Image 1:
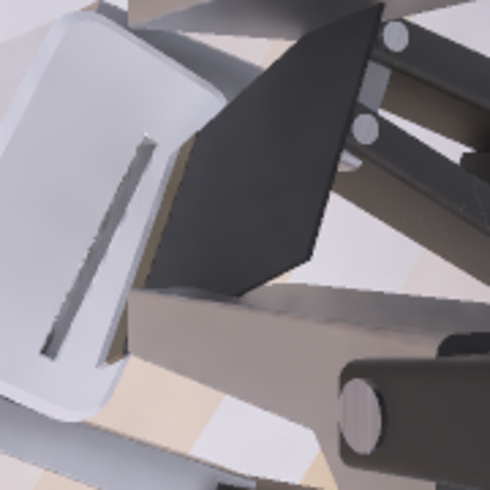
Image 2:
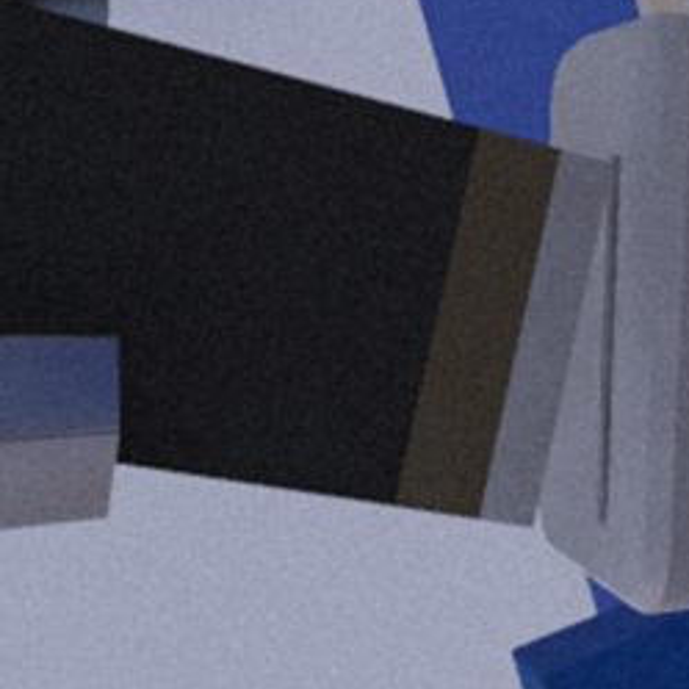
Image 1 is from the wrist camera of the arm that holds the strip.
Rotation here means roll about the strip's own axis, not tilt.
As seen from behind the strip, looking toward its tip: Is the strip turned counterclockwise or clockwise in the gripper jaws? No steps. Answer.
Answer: clockwise
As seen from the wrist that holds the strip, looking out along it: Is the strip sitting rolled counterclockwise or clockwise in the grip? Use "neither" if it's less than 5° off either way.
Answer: clockwise
